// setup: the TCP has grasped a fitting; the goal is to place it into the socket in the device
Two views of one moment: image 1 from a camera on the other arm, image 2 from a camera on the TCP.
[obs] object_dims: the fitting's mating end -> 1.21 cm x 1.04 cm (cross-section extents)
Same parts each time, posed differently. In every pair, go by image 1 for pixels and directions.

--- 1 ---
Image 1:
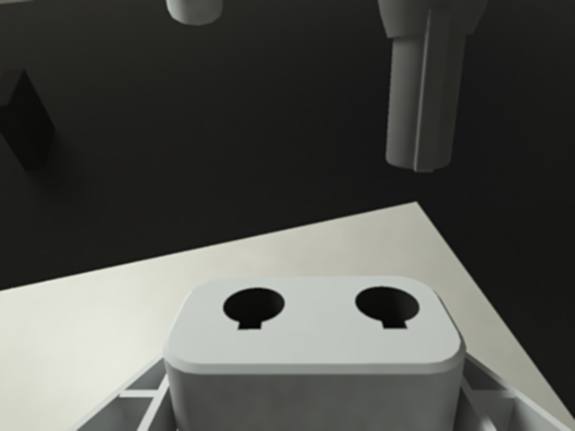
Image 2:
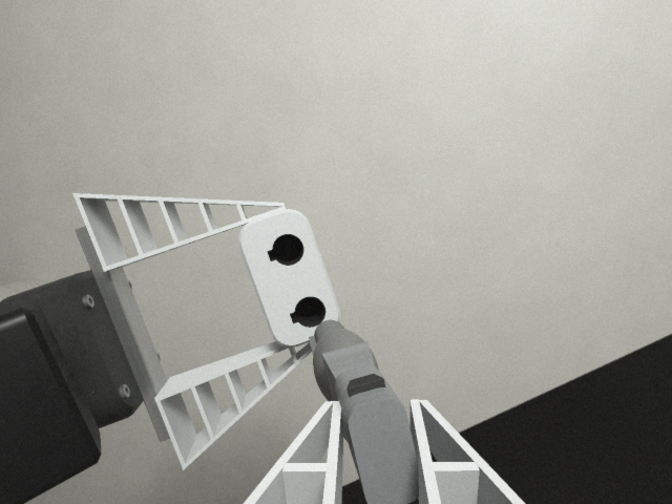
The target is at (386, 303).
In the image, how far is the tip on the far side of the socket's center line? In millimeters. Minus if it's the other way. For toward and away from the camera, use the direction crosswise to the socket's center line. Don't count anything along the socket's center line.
4.3
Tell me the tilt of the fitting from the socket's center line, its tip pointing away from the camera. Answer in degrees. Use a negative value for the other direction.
0

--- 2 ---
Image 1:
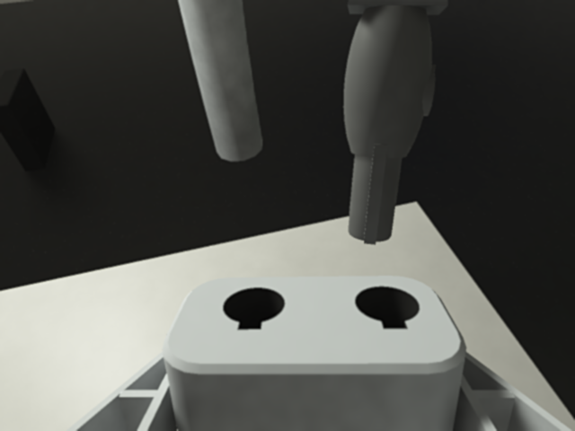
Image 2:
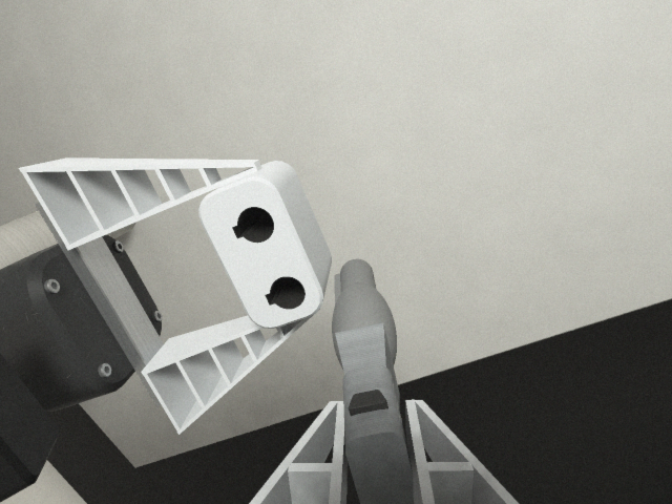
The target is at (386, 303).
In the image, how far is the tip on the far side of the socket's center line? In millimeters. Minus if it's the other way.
24.0
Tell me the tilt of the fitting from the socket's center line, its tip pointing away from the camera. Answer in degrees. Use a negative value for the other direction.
-4

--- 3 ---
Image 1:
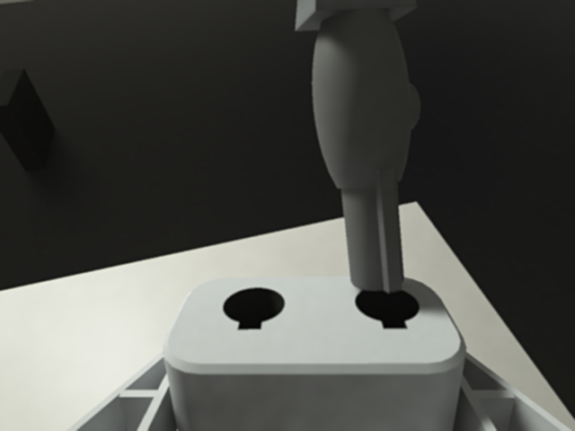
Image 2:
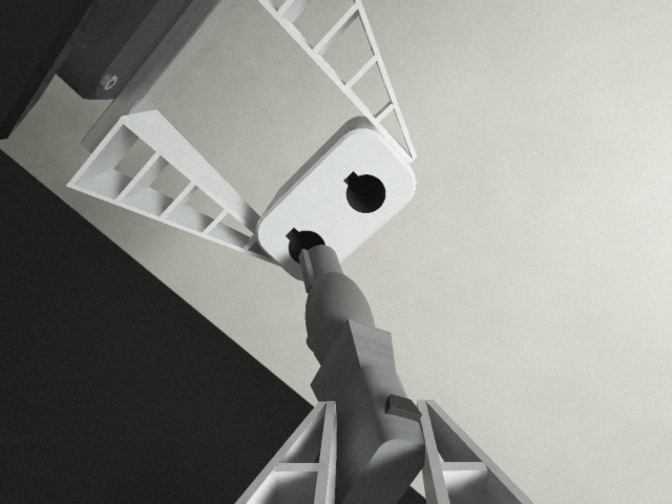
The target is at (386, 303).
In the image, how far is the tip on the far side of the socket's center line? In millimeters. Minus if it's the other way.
4.8
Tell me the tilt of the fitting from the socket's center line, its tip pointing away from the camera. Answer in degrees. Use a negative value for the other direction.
-10
